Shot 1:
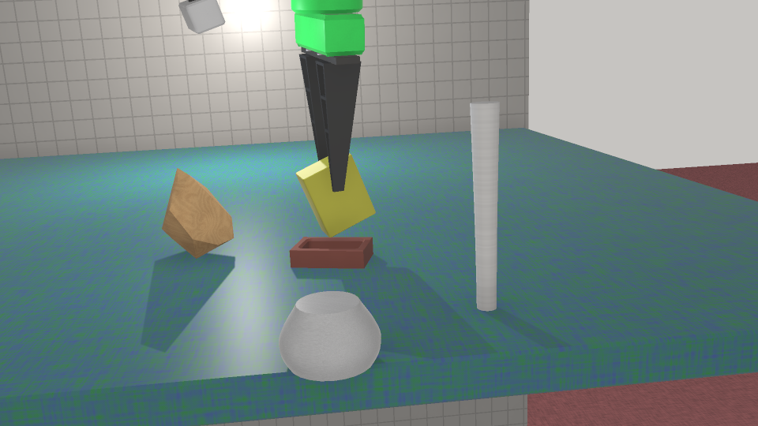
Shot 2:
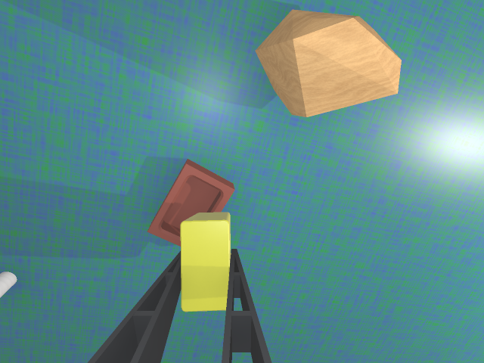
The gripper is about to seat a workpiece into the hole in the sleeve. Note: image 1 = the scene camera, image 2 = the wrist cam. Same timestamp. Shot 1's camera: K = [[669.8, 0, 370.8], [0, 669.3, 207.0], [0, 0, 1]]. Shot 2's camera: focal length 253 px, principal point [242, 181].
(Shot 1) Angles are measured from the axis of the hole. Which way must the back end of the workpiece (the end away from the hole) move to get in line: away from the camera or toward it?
Away from the camera
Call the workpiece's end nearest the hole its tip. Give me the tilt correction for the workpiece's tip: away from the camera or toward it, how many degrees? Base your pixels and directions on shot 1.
Toward the camera, 11°
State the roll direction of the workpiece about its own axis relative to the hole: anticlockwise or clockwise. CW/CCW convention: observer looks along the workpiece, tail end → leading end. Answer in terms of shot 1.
Anticlockwise
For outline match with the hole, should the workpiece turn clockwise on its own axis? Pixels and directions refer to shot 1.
Yes
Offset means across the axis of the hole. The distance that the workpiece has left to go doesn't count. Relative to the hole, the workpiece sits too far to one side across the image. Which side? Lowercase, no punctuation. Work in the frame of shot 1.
right
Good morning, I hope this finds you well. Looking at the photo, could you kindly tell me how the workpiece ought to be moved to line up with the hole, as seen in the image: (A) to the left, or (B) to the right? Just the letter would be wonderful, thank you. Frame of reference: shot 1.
A
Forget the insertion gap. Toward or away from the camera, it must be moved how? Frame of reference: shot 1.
Toward the camera
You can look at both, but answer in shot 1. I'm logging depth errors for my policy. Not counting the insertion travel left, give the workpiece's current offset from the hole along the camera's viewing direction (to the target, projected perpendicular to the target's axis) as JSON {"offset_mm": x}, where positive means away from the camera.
{"offset_mm": 23.8}
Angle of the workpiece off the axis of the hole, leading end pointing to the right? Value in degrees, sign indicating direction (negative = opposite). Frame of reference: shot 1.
19
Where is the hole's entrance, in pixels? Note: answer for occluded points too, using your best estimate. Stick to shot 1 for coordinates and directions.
[331, 243]
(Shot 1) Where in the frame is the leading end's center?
[348, 221]
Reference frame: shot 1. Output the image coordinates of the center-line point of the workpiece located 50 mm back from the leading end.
[328, 175]
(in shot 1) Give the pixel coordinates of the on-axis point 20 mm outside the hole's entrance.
[330, 222]
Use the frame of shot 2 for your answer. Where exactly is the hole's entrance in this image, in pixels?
[190, 211]
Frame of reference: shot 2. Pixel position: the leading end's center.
[213, 243]
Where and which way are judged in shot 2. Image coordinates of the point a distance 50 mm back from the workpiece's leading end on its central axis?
[207, 259]
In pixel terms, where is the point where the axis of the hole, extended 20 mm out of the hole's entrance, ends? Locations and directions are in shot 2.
[188, 222]
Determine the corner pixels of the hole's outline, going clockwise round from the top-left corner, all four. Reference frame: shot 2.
[189, 175], [222, 193], [191, 243], [159, 228]
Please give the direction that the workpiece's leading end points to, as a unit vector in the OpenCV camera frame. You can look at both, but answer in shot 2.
[-0.04, 0.05, 1.00]
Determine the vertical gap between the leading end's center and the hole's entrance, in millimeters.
13.7 mm
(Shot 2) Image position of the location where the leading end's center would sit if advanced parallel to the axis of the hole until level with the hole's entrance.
[213, 234]
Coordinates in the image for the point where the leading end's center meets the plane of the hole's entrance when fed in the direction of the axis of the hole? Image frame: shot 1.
[349, 235]
